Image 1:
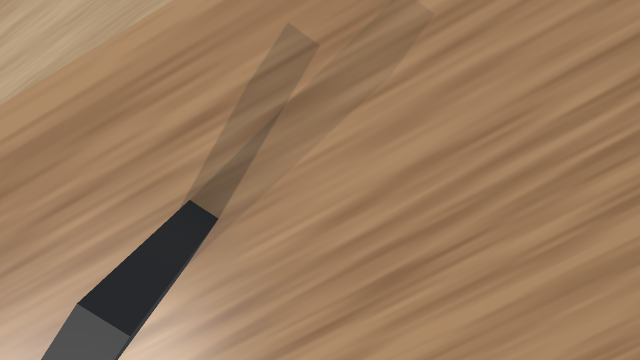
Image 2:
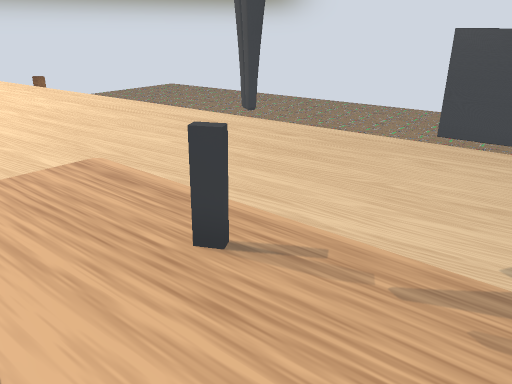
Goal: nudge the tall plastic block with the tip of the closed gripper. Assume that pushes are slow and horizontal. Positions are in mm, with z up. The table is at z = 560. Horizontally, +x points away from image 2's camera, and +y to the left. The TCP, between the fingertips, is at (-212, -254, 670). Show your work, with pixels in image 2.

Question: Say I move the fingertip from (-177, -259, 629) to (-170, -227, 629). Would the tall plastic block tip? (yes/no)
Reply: Center of mass: (209, 187)
Path: (256, 160) to (210, 157)
The push is 69 mm up, and the edge of the base is 12 mm past the center of mass.
Tipping takes table friction over about 0.2, and most tables have more.
Answer: yes
